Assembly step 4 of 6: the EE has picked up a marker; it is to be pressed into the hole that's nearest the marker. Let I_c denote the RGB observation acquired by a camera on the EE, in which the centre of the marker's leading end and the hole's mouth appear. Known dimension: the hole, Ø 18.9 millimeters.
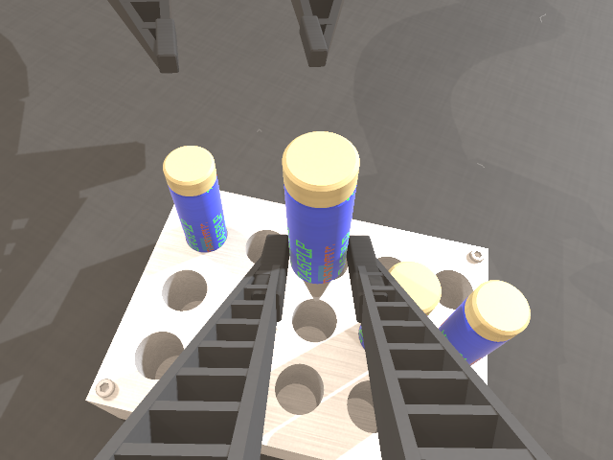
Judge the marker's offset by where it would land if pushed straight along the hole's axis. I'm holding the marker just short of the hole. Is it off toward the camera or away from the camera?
It's off away from the camera.

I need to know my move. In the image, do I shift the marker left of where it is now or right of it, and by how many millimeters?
Right of it, 1.0 mm

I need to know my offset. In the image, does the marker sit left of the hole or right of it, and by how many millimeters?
Left of it, 1.0 mm

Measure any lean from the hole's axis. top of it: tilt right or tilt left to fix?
right

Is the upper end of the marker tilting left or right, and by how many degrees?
Left, 3.9 degrees

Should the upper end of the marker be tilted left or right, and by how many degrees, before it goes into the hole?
Right, 3.9 degrees
